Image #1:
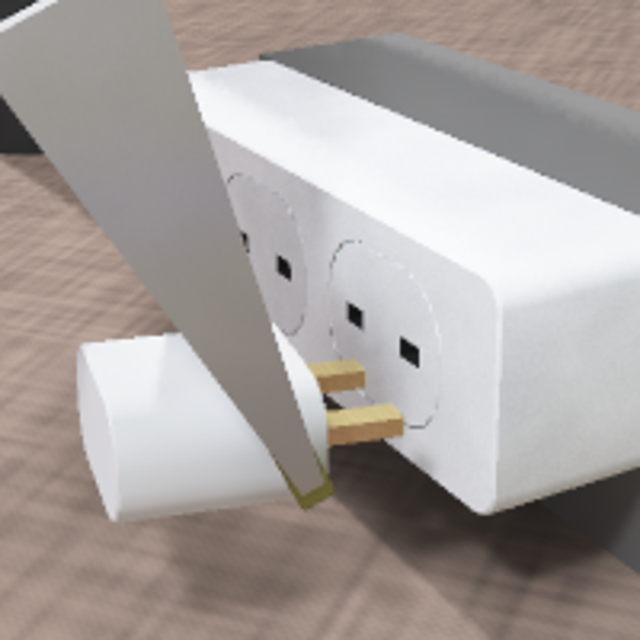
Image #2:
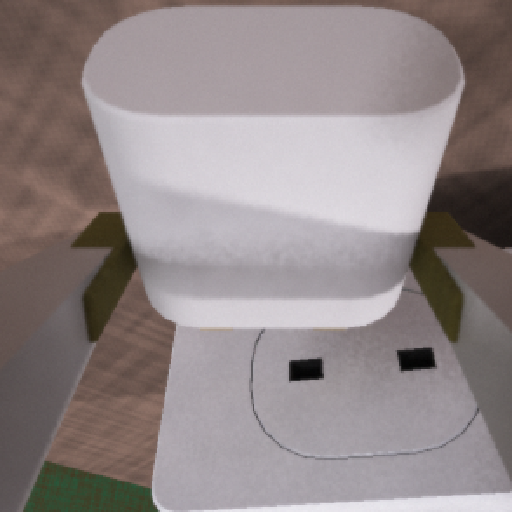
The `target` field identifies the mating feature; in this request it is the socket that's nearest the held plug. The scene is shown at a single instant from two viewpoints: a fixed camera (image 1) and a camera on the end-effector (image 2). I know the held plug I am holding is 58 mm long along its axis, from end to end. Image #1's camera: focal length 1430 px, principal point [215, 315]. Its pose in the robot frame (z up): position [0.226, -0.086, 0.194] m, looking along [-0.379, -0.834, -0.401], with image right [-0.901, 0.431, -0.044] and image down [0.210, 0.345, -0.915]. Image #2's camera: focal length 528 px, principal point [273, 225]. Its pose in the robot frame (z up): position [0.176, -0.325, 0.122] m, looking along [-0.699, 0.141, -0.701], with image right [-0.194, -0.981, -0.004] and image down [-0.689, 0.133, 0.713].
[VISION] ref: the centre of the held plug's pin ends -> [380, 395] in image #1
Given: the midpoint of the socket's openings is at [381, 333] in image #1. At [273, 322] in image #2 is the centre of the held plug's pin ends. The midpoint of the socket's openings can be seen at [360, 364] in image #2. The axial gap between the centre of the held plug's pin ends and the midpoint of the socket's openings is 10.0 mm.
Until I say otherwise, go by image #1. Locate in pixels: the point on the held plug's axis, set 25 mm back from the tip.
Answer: [261, 410]
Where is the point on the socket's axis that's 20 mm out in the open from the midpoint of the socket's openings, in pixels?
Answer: [298, 354]
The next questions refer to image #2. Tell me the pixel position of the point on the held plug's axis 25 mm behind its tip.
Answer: [273, 240]
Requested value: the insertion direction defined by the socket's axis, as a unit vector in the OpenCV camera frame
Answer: [0.19, 0.69, 0.70]
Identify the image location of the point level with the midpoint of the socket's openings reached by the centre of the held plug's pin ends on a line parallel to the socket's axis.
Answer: [282, 349]
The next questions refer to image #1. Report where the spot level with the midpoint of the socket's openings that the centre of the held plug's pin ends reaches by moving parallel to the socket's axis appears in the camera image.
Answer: [422, 384]
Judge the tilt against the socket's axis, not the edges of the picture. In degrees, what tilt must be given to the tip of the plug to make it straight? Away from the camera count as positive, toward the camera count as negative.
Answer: +9°
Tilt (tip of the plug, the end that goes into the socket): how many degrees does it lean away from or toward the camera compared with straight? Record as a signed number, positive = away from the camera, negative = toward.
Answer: -9°
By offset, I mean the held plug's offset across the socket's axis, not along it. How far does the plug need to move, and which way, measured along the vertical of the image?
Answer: 12 mm toward the top
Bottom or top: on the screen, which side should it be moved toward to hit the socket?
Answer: top
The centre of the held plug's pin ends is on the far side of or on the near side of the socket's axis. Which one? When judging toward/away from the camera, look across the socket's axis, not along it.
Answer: near side
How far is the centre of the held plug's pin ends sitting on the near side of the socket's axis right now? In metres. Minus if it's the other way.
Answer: 0.011
